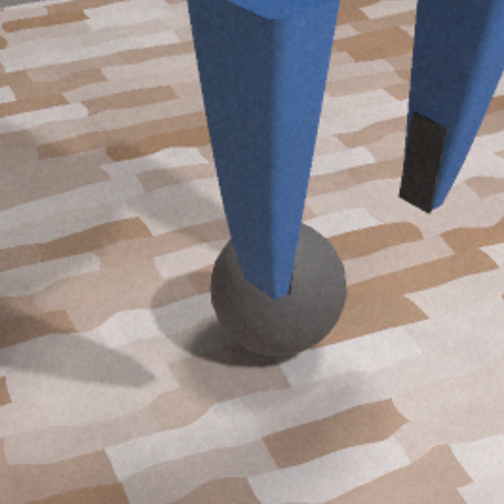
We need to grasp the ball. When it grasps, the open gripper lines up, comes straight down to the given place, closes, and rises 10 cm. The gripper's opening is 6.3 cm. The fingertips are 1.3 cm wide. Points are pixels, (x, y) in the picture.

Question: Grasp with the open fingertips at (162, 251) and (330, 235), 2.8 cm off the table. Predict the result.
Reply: It slips out as the fingers close.
